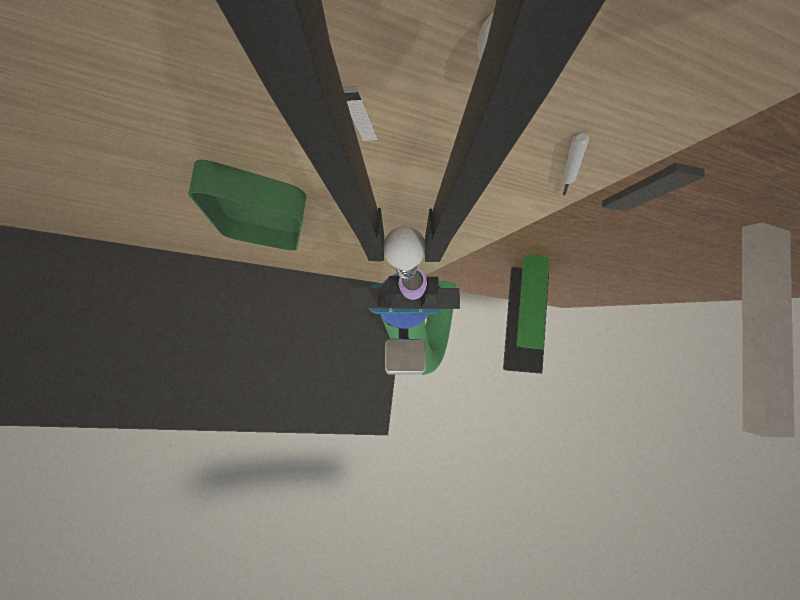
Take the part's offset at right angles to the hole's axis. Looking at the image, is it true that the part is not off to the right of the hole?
Yes
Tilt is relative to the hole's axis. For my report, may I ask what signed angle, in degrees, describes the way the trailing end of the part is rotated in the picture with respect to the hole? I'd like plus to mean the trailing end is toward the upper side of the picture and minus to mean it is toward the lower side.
+14°
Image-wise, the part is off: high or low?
High
